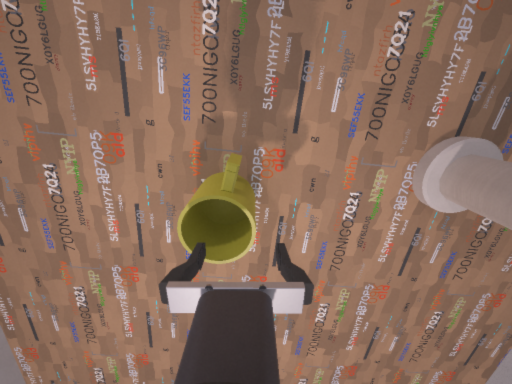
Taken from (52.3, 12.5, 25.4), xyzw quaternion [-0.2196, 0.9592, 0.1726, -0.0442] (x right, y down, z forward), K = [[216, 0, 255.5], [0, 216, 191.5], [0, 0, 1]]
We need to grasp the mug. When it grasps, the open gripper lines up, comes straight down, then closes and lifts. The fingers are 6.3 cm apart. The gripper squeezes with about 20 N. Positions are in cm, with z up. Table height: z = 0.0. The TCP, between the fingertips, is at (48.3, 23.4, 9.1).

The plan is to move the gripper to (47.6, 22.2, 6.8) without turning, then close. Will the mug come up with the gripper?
Yes

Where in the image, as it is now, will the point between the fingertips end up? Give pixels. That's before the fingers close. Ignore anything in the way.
(253, 228)

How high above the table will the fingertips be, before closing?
6.8 cm

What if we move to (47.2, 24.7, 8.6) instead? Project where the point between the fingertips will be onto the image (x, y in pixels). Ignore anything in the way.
(246, 260)

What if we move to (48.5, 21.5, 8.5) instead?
(248, 228)
